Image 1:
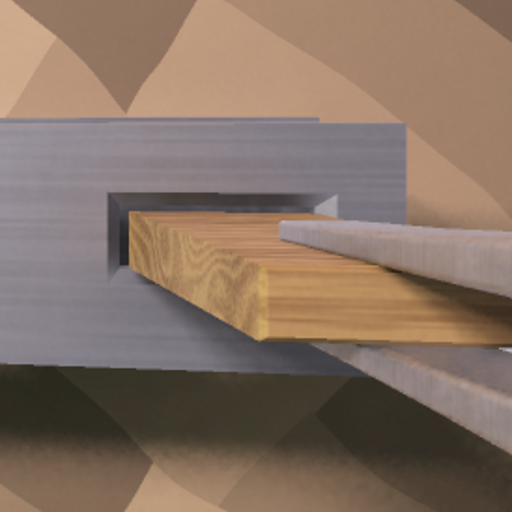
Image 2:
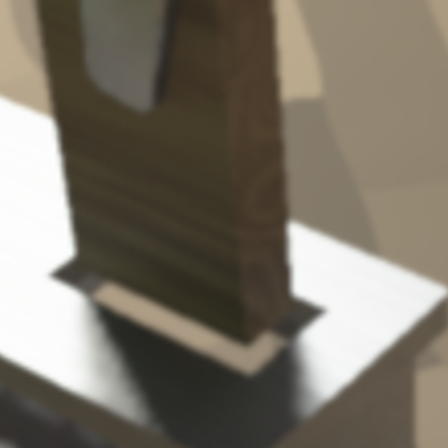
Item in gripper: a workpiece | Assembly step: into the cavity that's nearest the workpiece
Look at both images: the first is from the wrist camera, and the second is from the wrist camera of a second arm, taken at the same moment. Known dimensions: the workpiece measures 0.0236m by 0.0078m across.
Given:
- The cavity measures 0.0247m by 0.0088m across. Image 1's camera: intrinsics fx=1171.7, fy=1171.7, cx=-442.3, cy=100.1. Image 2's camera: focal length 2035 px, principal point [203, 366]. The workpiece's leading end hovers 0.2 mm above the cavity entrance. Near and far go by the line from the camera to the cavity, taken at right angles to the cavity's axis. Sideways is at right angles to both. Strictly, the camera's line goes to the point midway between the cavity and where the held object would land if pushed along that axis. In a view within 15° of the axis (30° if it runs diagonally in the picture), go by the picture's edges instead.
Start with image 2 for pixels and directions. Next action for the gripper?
It's lined up and straight, so push it straight in.
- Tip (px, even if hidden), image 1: [221, 240]
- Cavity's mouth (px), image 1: [220, 239]
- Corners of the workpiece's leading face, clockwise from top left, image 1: [132, 215], [312, 217], [312, 266], [132, 262]
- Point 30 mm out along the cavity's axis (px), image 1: [315, 275]
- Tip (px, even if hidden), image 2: [183, 291]
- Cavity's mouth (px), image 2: [184, 292]
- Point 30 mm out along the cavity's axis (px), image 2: [156, 45]
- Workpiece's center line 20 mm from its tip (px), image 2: [165, 132]
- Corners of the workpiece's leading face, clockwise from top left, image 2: [83, 269], [124, 238], [287, 313], [246, 348]
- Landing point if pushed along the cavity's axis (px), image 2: [183, 293]
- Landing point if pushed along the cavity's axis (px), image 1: [220, 240]

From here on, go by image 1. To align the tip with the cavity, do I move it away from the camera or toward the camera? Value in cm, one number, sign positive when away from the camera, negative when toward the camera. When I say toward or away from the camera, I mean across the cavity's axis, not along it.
0.00

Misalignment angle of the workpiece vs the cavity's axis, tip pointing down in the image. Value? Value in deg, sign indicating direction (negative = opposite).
0
